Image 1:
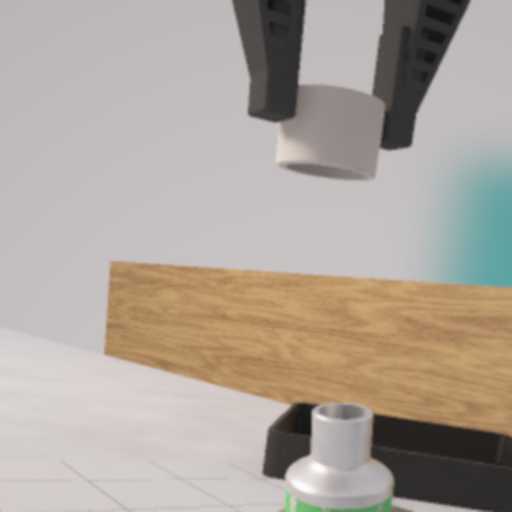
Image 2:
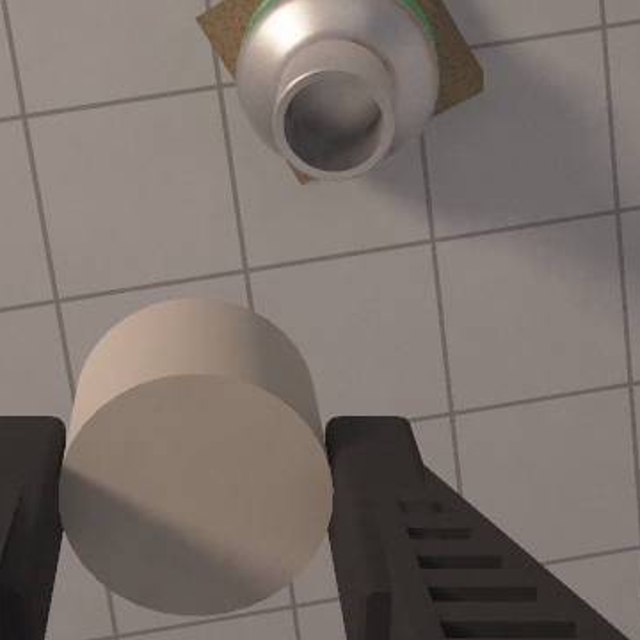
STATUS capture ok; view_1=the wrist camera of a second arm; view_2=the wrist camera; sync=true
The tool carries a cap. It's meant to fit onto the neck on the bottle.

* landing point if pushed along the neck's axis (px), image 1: (317, 423)
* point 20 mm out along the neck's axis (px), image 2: (329, 175)
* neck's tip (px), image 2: (333, 125)
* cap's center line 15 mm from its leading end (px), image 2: (195, 490)
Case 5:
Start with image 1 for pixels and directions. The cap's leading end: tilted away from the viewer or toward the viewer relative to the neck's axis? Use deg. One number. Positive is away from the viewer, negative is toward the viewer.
-7
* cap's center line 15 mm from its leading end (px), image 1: (333, 105)
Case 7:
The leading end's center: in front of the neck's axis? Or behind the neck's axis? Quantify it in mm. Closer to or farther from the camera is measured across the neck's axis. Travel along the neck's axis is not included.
in front, 12.6 mm
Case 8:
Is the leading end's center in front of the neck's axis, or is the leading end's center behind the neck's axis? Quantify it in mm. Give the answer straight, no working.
in front, 12.6 mm
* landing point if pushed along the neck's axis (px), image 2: (252, 164)
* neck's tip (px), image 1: (342, 411)
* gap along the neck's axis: 67.7 mm
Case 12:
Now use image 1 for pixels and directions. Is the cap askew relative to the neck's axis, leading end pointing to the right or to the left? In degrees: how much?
left, 5°
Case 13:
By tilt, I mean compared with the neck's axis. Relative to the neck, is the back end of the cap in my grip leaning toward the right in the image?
Yes
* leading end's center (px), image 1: (326, 171)
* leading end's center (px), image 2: (195, 407)
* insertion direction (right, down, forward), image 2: [0.13, -0.31, 0.94]
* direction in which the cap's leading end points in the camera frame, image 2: [0.00, -0.24, 0.97]
